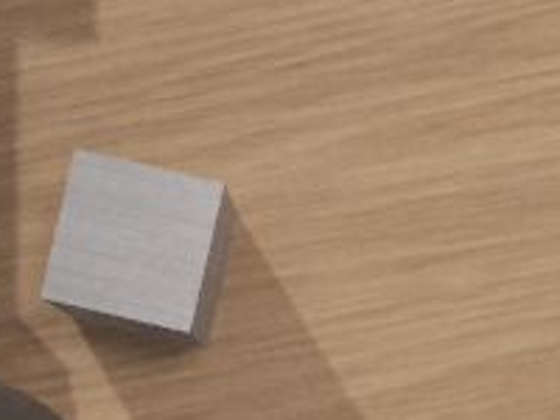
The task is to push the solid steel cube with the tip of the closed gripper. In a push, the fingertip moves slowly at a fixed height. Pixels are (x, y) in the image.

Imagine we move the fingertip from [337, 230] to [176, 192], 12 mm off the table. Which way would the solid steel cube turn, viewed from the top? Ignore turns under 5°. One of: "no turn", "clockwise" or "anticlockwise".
anticlockwise
